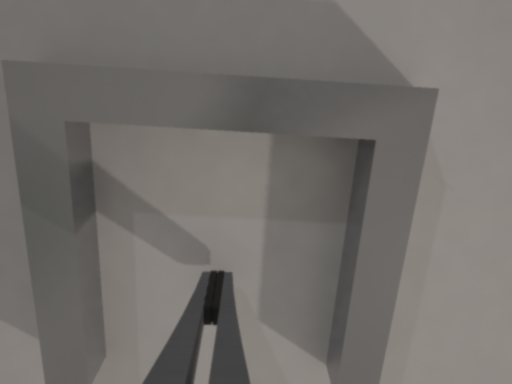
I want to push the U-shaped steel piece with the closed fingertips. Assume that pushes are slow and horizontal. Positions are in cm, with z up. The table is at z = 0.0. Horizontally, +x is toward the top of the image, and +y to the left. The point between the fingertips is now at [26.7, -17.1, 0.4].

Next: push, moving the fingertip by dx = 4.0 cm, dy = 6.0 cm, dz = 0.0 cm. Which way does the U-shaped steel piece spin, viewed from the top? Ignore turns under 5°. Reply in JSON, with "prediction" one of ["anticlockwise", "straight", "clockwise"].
{"prediction": "clockwise"}
